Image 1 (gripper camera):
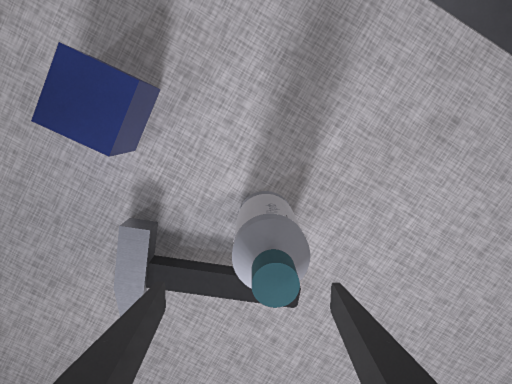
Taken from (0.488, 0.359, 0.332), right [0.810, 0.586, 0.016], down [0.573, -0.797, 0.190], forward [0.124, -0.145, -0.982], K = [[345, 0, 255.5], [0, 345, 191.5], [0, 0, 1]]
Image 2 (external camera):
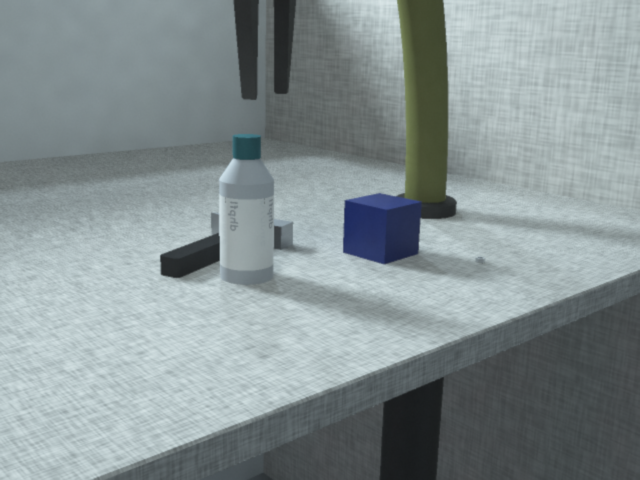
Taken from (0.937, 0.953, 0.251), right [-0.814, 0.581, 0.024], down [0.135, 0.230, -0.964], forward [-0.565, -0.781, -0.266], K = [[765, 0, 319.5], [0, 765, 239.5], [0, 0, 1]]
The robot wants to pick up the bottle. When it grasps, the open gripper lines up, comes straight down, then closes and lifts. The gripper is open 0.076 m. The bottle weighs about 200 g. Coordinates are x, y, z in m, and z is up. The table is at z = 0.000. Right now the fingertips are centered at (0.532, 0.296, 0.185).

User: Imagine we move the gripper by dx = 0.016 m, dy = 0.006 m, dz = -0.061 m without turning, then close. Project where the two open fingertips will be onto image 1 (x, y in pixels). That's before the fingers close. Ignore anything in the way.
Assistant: (215, 254) and (334, 255)

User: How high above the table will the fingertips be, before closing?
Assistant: 0.124 m

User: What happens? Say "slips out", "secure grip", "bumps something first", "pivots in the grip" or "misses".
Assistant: secure grip

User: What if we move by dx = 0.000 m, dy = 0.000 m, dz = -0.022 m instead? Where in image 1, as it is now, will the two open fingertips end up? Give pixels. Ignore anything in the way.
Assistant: (175, 274) and (321, 275)

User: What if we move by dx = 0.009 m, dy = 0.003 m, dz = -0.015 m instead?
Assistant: (190, 285) and (340, 286)
